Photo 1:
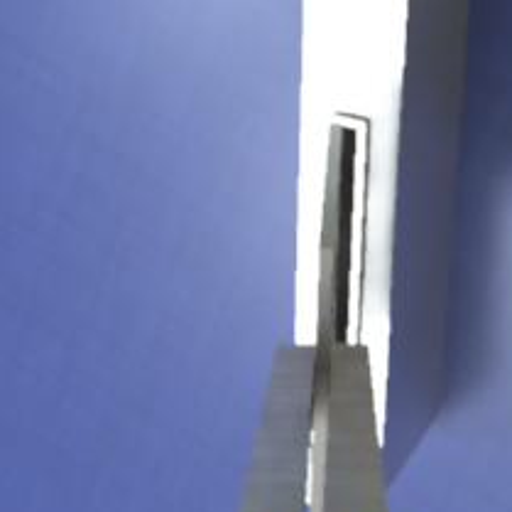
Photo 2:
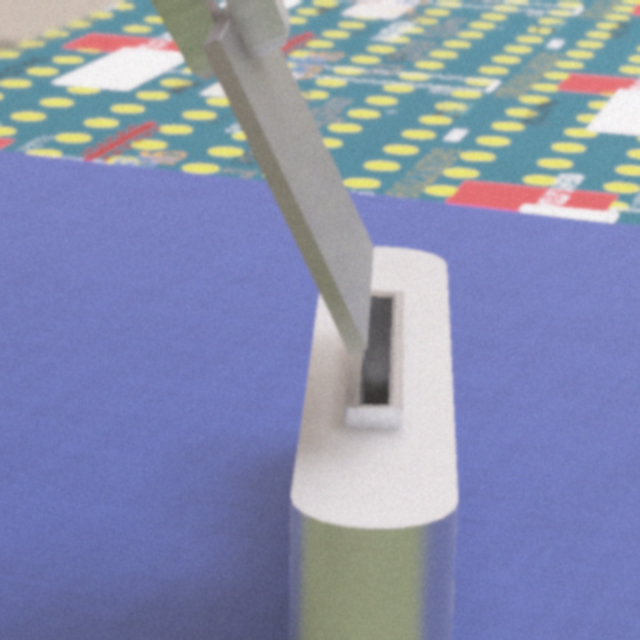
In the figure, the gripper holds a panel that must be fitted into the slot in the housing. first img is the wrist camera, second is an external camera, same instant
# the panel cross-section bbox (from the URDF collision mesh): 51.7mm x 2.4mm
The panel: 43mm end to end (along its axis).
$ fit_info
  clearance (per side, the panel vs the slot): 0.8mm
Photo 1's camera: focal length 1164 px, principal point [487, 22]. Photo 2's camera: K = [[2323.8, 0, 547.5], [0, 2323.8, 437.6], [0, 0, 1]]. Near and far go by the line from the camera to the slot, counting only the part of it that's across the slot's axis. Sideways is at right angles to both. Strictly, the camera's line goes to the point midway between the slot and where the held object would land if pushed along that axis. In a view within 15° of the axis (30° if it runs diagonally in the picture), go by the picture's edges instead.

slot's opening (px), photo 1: [340, 255]
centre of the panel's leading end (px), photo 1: [330, 251]
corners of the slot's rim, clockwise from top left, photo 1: [336, 125], [355, 130], [345, 376], [327, 371]
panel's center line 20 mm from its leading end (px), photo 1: [326, 312]
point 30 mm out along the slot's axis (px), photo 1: [258, 336]
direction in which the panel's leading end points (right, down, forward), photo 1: [-0.09, -0.33, 0.94]
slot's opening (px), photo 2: [376, 344]
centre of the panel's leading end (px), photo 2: [363, 299]
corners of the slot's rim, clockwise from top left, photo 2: [366, 292], [392, 293], [388, 404], [358, 403]
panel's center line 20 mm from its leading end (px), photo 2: [301, 169]
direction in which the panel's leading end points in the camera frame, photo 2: [0.39, 0.86, 0.32]
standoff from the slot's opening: 8.2 mm
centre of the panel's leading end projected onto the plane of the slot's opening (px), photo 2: [362, 355]
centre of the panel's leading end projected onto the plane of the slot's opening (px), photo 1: [351, 231]

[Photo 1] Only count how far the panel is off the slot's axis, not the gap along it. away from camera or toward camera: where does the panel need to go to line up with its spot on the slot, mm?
away from camera, 5.7 mm

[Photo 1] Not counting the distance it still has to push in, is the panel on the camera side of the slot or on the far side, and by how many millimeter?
On the camera side, 5.7 mm.

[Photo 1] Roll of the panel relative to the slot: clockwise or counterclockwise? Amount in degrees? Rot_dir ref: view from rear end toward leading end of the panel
0°

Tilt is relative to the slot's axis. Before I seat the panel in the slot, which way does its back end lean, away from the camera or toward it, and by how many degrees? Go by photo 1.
Toward the camera, by 16 degrees.

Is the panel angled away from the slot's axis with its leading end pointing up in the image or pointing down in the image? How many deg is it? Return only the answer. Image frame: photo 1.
20° up

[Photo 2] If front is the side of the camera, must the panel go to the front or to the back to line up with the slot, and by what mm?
To the back, 5.6 mm.
